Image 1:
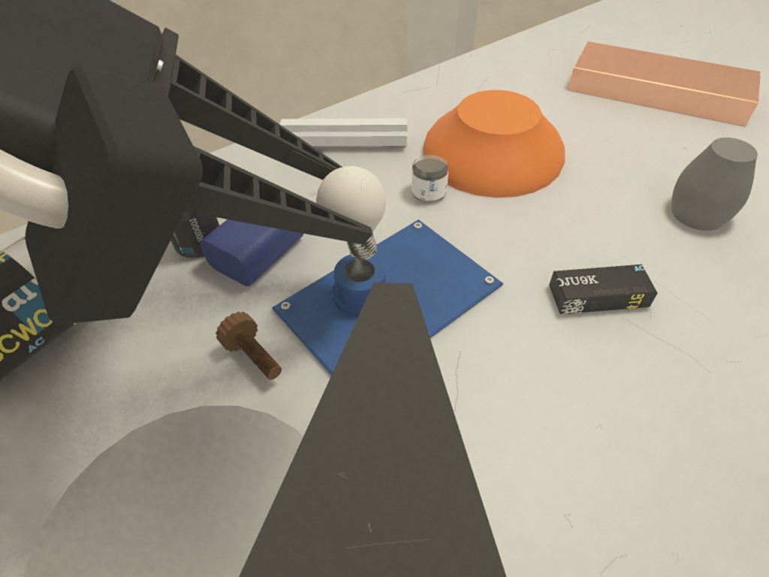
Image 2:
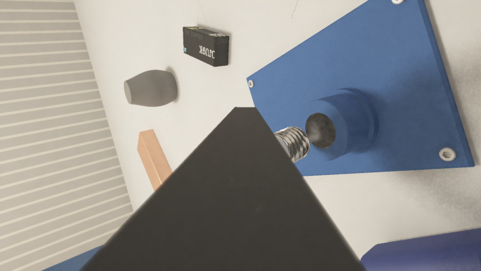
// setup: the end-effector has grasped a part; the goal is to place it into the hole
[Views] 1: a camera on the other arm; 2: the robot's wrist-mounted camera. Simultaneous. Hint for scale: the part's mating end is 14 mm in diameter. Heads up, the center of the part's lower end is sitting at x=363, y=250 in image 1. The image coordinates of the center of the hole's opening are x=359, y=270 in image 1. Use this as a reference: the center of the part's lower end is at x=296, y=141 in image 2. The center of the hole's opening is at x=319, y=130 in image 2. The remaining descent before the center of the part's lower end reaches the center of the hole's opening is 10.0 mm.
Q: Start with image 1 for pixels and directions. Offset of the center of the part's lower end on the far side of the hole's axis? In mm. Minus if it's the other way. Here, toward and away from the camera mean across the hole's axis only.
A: +4
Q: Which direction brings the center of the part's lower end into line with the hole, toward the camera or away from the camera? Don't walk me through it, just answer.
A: toward
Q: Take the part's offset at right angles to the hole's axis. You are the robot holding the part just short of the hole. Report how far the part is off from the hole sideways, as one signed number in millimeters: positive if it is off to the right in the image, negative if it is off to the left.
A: +3 mm
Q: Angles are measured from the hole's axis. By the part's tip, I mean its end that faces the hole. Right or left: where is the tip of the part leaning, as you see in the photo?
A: right
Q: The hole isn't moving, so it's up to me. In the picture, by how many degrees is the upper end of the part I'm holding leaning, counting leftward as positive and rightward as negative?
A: 7°
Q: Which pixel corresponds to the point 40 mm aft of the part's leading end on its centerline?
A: x=347, y=188
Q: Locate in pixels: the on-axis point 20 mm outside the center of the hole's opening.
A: x=356, y=242
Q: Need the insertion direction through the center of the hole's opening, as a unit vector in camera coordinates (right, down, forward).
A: [0.03, 0.65, 0.76]
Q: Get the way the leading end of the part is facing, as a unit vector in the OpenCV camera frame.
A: [0.14, 0.62, 0.77]
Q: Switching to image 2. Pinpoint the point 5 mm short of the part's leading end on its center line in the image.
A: x=289, y=145
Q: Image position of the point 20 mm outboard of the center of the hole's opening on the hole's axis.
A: x=285, y=143
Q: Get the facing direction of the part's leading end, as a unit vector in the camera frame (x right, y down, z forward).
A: [0.73, -0.27, 0.63]
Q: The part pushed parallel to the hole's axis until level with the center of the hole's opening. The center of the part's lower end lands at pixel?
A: x=312, y=136
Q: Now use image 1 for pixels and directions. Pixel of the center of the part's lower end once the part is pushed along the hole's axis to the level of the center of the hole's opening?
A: x=364, y=264
